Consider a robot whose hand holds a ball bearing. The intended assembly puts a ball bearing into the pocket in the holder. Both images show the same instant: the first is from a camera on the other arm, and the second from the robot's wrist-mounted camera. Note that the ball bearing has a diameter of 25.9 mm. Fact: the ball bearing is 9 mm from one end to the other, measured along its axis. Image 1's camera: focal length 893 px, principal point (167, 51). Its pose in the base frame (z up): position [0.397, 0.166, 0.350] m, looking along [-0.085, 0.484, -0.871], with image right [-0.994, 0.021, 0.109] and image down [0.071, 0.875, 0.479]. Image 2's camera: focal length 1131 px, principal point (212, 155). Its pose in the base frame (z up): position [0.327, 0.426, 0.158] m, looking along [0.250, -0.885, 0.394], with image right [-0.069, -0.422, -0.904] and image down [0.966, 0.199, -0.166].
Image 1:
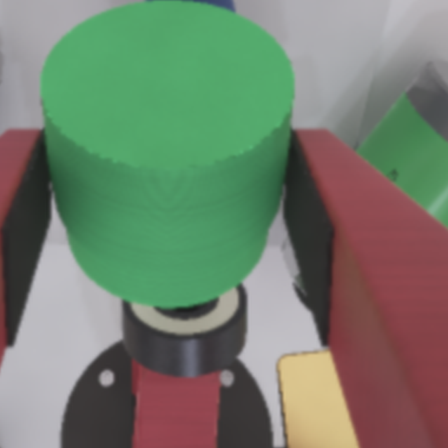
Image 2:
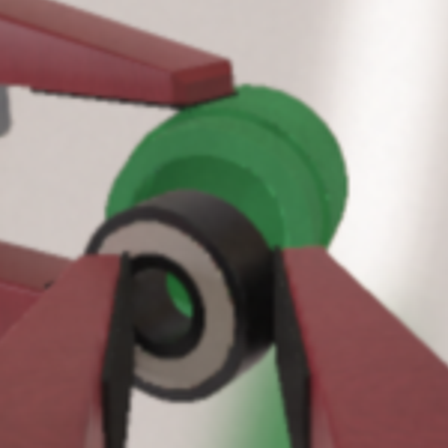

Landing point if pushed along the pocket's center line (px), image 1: (186, 187)
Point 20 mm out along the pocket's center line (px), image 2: (171, 274)
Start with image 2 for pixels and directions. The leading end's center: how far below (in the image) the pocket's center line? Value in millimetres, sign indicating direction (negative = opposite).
-3.7
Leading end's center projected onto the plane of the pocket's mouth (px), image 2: (251, 215)
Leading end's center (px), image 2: (197, 284)
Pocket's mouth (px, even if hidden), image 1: (167, 221)
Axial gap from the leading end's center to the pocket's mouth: 33.3 mm
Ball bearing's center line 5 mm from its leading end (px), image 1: (184, 317)
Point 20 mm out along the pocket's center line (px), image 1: (167, 290)
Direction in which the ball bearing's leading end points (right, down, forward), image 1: [-0.01, -0.92, -0.38]
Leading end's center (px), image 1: (184, 297)
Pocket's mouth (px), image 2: (205, 234)
